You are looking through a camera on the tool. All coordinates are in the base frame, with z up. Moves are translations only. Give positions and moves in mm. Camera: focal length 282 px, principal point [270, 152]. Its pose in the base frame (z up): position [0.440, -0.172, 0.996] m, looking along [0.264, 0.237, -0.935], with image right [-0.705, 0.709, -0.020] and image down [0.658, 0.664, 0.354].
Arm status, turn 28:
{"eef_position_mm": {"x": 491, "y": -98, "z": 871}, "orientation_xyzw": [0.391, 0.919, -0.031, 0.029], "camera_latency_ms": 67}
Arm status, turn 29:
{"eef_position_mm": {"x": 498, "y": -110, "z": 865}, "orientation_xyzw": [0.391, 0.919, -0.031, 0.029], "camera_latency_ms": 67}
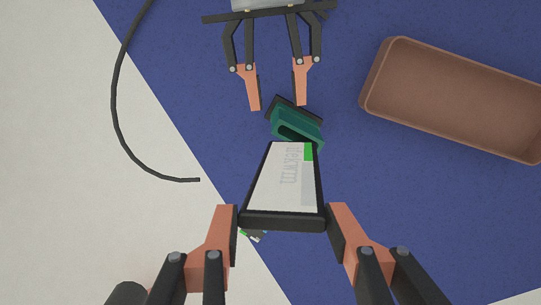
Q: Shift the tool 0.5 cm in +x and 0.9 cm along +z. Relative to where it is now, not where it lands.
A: {"x": 5, "y": 0, "z": 9}
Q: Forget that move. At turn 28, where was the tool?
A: {"x": 491, "y": -98, "z": 871}
